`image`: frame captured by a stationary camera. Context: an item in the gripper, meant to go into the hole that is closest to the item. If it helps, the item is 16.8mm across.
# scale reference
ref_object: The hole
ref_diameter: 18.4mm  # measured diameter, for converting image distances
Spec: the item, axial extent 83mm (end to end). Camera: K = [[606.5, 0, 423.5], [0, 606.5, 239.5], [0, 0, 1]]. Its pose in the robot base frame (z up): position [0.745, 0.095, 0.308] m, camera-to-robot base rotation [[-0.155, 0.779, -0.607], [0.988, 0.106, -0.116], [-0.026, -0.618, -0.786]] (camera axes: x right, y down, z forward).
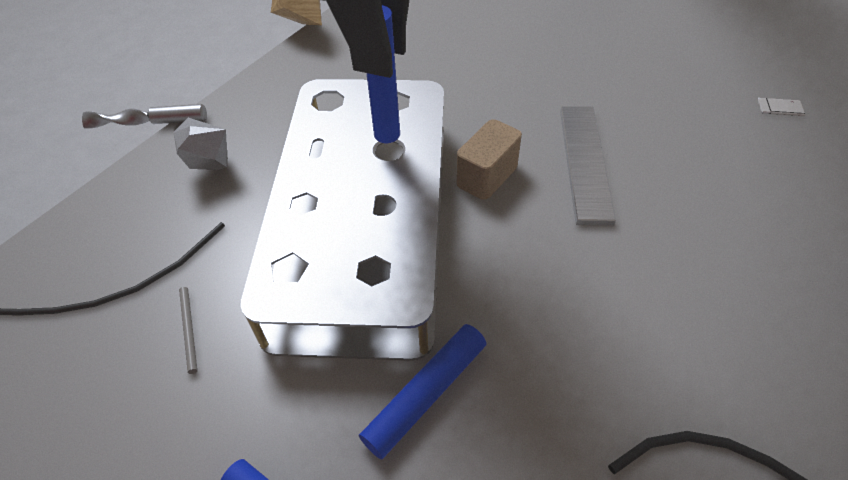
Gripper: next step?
It's lined up and straight, so push it straight in.

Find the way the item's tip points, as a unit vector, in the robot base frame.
[0.00, 0.00, -1.00]

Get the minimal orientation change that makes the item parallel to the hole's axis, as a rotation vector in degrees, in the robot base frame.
[0, 0, 0]

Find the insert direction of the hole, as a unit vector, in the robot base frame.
[0.00, 0.00, -1.00]

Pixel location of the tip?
x=387, y=134

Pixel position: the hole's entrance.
x=388, y=149

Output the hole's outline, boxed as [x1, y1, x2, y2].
[374, 139, 403, 159]

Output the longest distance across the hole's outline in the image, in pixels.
29 px

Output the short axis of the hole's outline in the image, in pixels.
20 px

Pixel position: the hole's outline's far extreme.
x=387, y=139

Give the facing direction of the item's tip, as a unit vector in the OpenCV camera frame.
[0.03, 0.62, 0.79]

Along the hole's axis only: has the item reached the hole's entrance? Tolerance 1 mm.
no

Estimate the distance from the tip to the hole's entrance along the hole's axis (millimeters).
13 mm

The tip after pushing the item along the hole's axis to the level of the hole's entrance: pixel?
x=388, y=149

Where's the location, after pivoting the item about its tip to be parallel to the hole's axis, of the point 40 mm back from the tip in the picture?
x=382, y=81

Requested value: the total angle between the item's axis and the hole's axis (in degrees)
0°
